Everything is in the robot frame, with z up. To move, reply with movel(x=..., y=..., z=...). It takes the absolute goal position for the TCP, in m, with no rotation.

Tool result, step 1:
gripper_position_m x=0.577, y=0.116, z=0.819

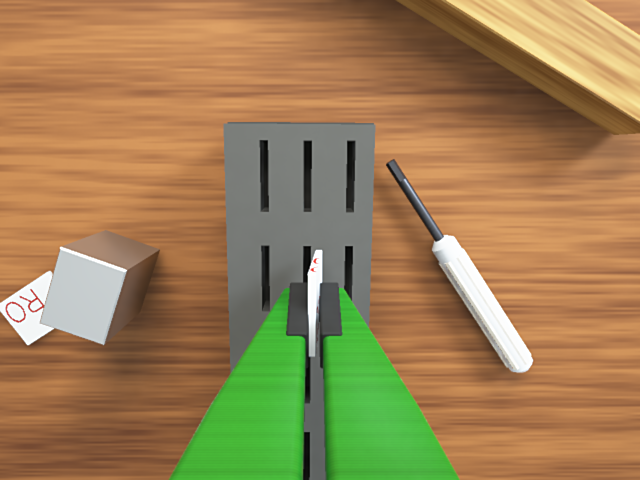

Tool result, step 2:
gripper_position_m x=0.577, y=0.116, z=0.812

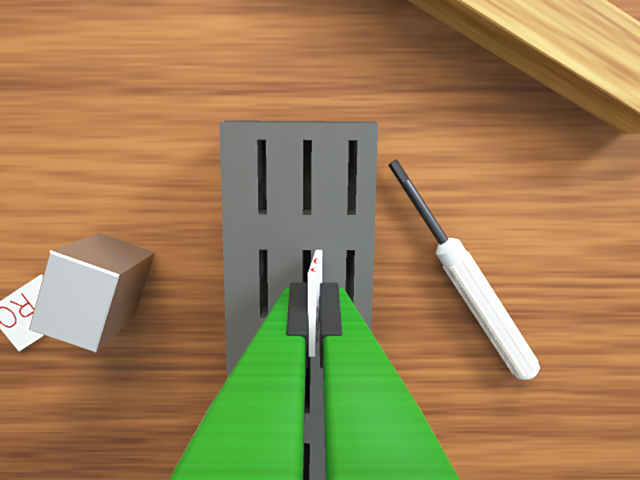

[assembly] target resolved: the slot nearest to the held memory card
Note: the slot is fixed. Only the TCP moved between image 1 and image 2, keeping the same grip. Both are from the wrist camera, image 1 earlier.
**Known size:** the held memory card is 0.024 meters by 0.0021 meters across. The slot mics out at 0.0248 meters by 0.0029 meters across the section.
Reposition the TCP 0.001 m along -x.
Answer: movel(x=0.576, y=0.116, z=0.812)
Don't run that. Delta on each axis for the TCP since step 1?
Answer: x=0.000, y=0.000, z=-0.007
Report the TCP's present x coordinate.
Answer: 0.577
